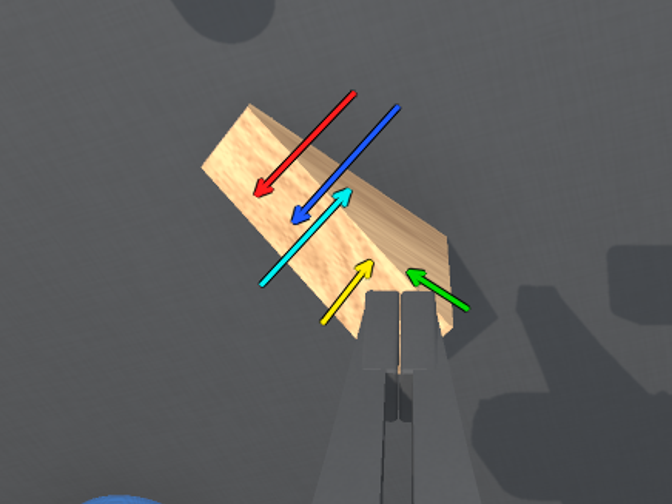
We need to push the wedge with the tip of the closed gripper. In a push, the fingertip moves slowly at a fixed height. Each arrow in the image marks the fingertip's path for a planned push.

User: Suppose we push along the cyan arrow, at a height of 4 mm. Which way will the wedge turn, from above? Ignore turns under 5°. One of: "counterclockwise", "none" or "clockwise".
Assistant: clockwise
